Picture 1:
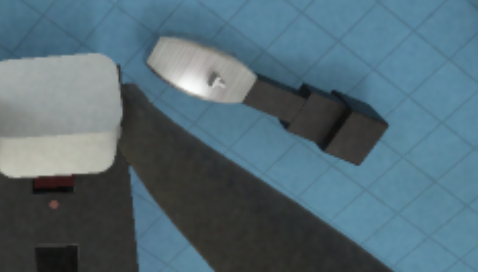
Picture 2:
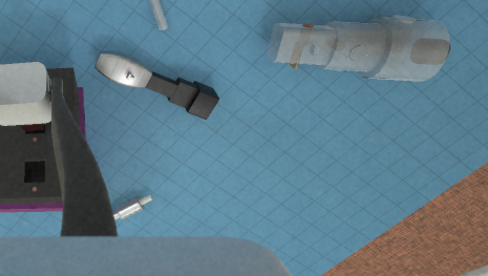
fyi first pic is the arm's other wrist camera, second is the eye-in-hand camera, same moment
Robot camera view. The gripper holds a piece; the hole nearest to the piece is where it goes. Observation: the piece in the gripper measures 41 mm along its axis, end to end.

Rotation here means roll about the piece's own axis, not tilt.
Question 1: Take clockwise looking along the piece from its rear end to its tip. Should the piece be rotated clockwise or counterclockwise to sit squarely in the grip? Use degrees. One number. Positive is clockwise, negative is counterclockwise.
1
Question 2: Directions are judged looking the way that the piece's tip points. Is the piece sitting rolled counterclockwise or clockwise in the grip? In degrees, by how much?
1° counterclockwise
